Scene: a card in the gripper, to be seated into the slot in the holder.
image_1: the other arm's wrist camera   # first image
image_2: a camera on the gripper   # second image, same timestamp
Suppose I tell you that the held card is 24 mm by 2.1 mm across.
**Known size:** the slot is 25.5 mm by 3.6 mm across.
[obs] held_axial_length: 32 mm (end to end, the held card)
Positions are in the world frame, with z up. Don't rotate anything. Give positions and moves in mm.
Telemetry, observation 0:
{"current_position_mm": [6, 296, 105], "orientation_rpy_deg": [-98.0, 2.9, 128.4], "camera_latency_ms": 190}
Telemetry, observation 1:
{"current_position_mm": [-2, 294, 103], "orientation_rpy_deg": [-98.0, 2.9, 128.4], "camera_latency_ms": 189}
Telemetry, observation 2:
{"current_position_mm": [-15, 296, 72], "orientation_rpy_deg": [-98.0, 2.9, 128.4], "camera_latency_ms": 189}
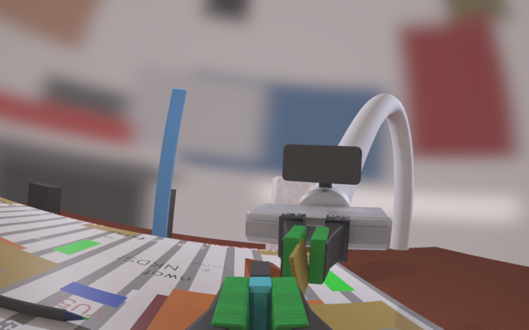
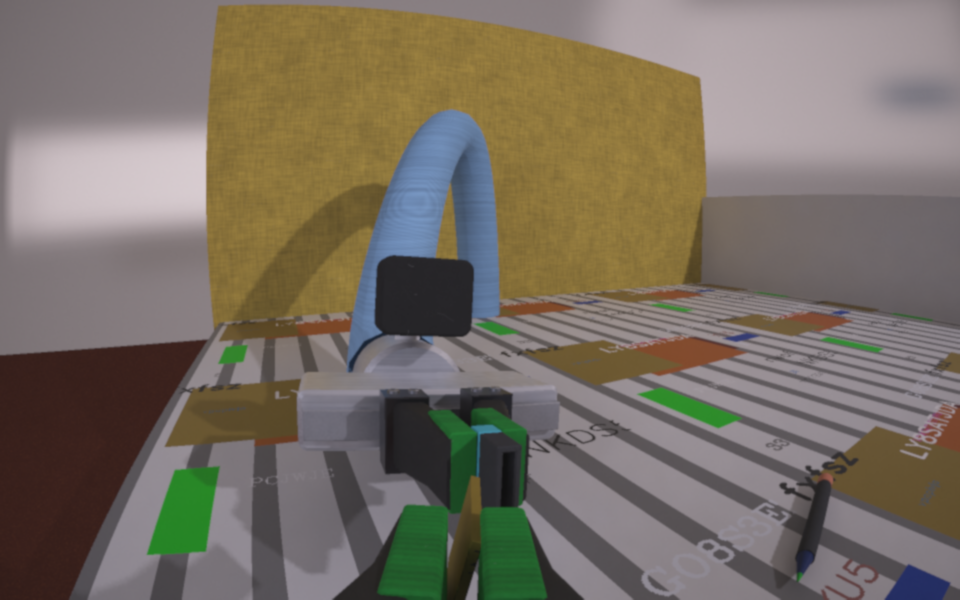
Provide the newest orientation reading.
[-98.0, 2.9, 128.4]

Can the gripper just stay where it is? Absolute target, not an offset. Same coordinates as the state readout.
[-15, 296, 72]

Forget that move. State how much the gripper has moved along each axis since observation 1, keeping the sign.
[-13, 2, -31]
